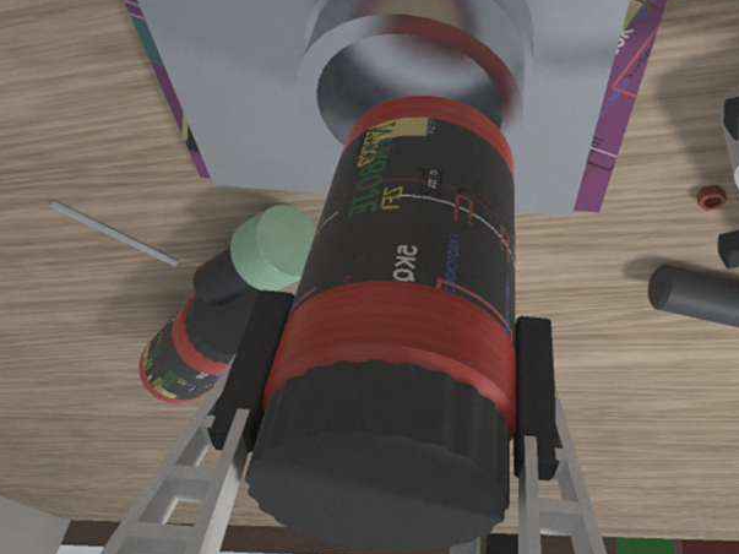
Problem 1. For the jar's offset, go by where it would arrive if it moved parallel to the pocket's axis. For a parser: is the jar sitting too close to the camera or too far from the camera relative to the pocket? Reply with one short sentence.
It is too far from the camera.
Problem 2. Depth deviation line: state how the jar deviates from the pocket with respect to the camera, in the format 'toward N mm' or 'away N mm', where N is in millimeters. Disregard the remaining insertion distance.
away 5 mm
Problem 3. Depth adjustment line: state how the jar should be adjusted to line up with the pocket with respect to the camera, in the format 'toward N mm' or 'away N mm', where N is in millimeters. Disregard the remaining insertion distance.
toward 5 mm
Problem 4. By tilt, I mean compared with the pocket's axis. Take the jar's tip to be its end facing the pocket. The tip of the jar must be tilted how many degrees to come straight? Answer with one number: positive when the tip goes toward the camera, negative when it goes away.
+10°
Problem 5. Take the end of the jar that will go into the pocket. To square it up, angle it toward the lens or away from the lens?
Toward the lens
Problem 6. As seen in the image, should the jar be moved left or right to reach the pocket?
Left
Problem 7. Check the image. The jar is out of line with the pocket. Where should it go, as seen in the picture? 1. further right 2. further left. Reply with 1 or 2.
2
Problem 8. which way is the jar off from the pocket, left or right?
right
